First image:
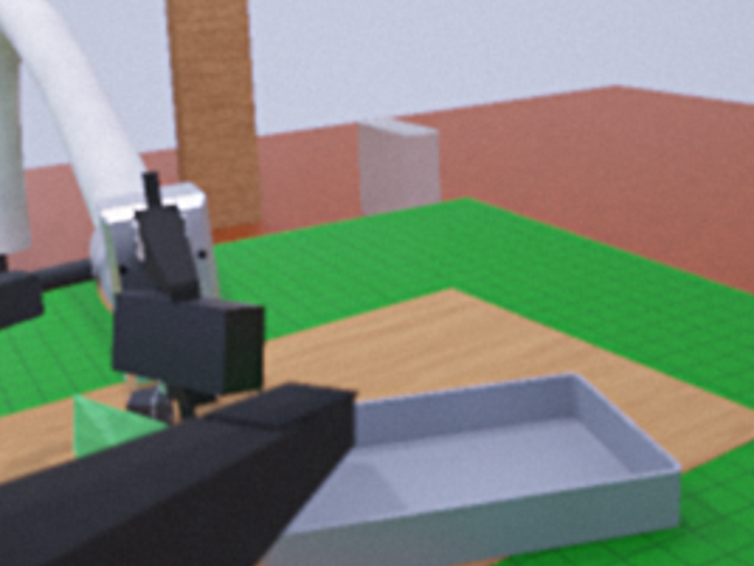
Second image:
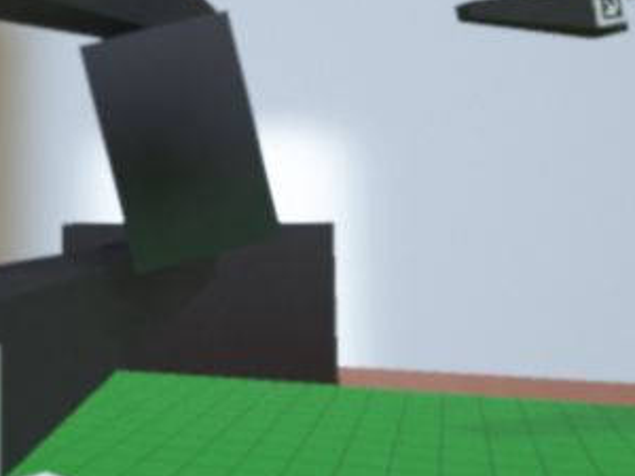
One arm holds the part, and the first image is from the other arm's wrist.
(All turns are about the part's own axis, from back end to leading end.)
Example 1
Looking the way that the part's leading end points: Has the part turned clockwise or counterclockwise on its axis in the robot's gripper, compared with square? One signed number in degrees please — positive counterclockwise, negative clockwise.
+14
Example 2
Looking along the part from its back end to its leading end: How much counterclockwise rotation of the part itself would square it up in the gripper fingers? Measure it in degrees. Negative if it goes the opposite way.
-14
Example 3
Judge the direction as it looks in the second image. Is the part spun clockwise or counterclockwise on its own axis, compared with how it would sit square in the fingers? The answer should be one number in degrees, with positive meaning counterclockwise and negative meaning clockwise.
+14
